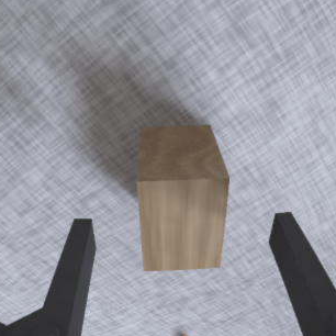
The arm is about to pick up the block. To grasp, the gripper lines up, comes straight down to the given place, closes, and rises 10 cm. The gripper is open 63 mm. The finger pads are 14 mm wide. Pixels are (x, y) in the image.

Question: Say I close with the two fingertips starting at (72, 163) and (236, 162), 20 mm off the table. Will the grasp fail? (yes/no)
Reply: no
